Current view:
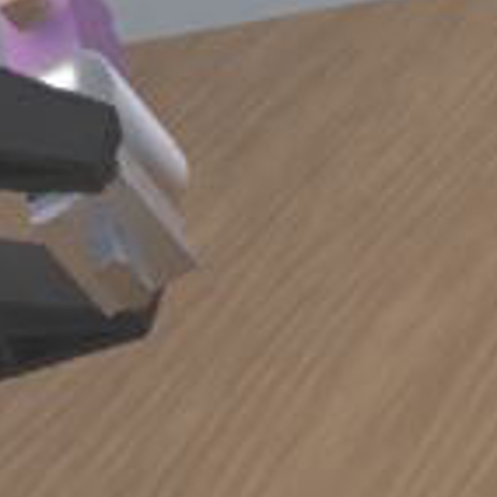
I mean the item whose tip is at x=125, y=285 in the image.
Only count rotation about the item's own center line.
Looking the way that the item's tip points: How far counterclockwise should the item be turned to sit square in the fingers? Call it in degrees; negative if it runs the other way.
18
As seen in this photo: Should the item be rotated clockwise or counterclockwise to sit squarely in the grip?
Clockwise
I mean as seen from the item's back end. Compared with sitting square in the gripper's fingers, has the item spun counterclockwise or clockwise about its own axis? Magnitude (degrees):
Clockwise, 18°
